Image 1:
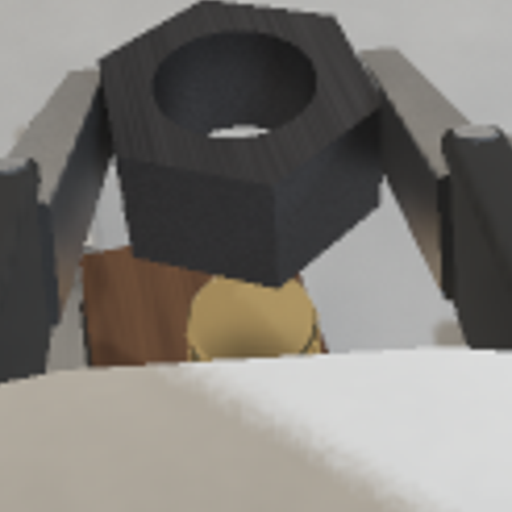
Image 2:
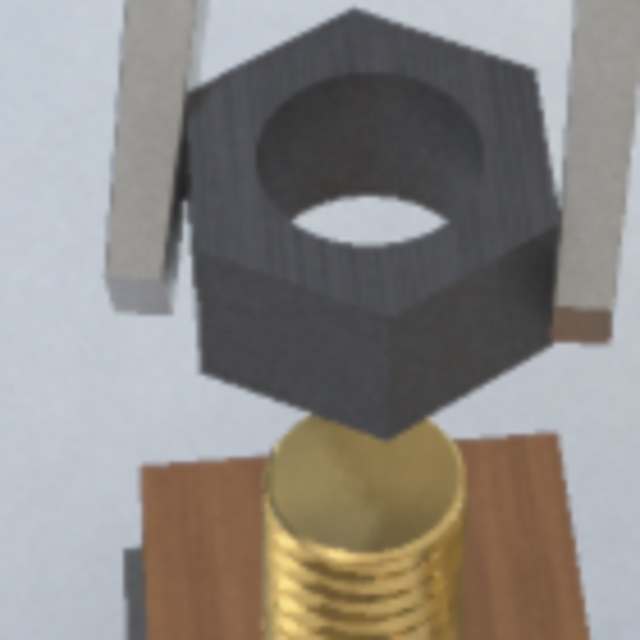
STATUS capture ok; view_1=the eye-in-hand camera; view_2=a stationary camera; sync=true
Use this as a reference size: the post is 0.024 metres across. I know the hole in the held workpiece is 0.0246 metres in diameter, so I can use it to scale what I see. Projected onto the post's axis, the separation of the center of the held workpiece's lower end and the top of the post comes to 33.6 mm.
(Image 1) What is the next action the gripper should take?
It's lined up and straight, so slide it straight on.
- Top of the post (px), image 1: (251, 317)
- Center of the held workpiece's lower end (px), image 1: (241, 180)
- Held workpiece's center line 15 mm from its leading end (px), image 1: (236, 108)
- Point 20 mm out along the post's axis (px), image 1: (245, 238)
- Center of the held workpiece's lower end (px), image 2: (368, 282)
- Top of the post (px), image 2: (365, 475)
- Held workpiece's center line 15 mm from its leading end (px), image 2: (369, 190)
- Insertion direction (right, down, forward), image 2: [-0.05, 0.79, 0.62]
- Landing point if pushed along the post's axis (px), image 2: (365, 474)
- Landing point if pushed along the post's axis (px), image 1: (251, 318)
